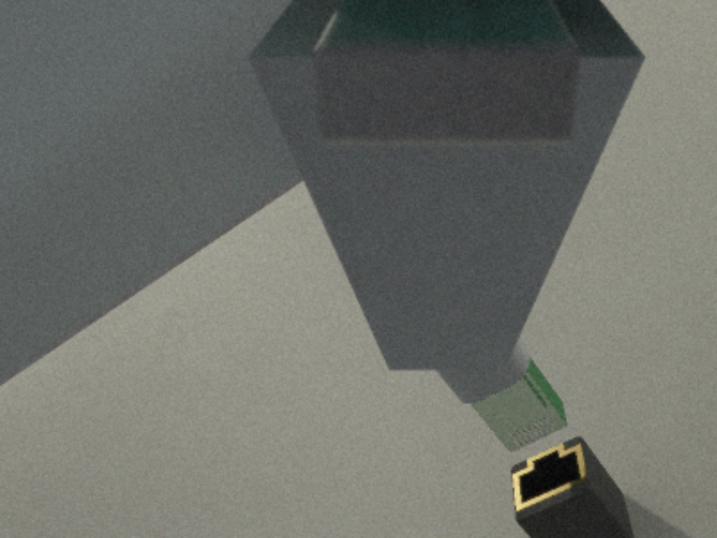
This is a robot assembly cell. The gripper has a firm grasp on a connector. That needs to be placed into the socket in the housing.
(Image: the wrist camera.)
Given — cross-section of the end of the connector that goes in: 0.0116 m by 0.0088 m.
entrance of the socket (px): [548, 477]
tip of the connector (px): [537, 428]
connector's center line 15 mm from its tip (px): [494, 372]
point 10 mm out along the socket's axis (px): [521, 442]
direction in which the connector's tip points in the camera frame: [0.55, 0.67, 0.50]
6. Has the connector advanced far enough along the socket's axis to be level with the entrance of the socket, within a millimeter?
no
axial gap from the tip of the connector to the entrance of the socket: 0.75 cm
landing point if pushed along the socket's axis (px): [556, 453]
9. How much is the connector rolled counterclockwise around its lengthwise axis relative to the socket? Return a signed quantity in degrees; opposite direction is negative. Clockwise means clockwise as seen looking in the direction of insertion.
0
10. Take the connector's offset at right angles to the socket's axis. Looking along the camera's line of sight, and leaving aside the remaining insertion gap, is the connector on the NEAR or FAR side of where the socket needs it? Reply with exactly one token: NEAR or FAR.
FAR
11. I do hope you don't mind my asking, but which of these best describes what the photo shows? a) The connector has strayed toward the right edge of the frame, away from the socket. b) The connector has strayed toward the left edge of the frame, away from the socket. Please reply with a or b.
a
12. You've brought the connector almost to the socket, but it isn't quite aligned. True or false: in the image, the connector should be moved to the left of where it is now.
True
